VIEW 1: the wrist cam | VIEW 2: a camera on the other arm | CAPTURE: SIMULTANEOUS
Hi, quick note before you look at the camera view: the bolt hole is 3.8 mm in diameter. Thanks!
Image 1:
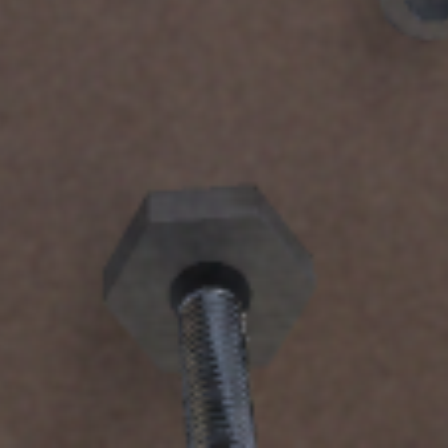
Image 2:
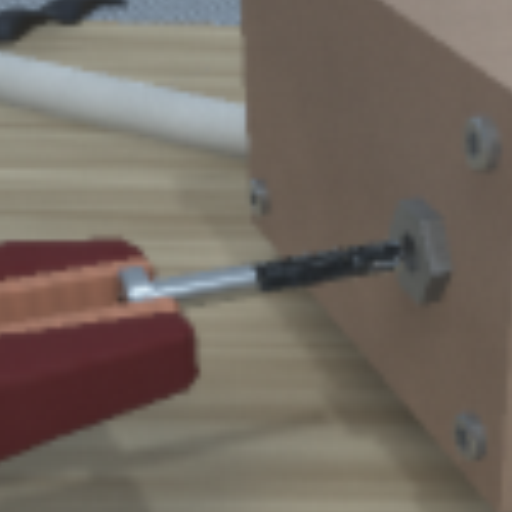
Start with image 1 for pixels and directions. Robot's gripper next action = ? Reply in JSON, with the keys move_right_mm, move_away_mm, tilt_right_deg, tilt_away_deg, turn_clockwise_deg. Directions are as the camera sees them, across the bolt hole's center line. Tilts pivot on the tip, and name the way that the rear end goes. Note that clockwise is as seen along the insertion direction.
{"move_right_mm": 0.0, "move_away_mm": 0.1, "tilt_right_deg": 0, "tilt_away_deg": 0, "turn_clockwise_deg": 0}
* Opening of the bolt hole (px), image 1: (209, 295)
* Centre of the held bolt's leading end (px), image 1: (210, 312)
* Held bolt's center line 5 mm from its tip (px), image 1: (217, 394)
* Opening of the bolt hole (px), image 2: (409, 253)
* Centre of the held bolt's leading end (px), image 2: (397, 254)
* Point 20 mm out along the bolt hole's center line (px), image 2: (196, 290)
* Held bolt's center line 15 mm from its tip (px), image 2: (238, 282)
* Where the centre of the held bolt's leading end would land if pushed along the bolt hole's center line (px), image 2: (409, 252)
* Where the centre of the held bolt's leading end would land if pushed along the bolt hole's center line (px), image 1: (208, 294)
